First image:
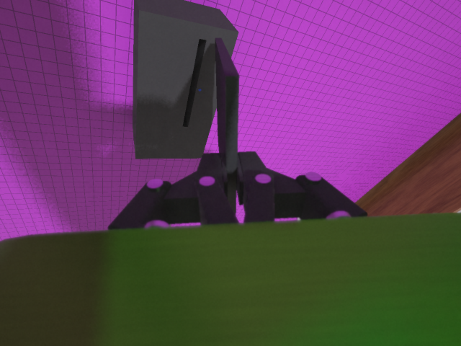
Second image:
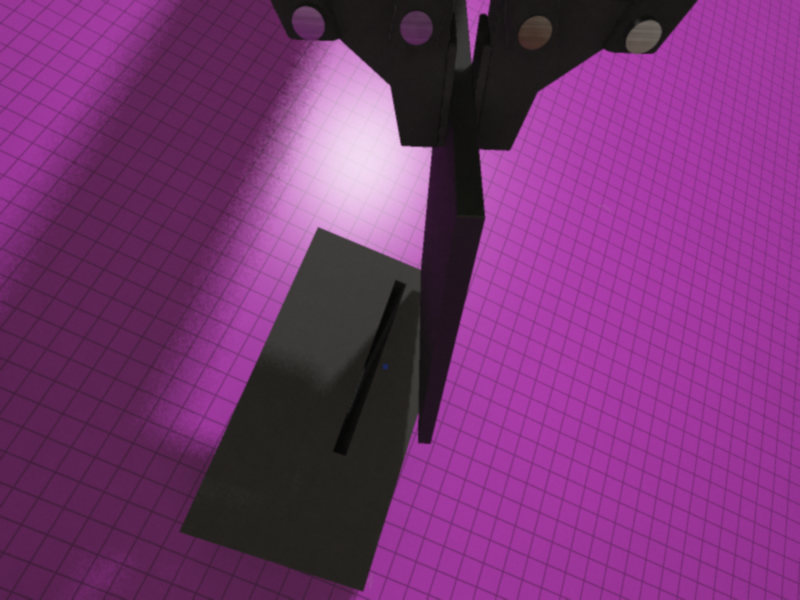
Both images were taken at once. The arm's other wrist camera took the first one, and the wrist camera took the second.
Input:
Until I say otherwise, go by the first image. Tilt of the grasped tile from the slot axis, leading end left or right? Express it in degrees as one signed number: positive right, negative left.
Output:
7
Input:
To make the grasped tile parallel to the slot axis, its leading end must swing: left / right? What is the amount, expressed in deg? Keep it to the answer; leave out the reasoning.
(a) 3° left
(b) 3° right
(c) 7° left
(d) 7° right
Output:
c
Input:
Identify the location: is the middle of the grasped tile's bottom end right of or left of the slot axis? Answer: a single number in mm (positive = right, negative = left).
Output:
15
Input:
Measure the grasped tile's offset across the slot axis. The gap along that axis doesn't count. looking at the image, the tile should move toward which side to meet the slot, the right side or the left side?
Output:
the left side
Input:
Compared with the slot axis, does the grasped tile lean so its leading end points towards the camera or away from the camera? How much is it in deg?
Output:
19° away
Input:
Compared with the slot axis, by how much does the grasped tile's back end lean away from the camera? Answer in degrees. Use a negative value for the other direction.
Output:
-19
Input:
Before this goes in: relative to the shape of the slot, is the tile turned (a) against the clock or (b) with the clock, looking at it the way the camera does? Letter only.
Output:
a
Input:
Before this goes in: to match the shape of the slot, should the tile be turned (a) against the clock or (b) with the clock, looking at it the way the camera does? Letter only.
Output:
b
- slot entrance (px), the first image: (192, 89)
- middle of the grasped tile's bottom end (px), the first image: (219, 94)
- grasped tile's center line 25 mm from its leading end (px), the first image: (221, 106)
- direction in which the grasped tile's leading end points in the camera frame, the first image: [-0.06, -0.57, 0.82]
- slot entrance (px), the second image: (372, 361)
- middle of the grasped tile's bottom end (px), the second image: (425, 346)
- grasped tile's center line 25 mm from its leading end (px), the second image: (430, 305)
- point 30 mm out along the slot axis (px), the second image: (389, 345)
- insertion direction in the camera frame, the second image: [-0.24, 0.29, 0.93]
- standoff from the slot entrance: 17 mm
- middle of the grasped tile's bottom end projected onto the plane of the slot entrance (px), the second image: (411, 355)
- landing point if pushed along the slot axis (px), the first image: (212, 81)
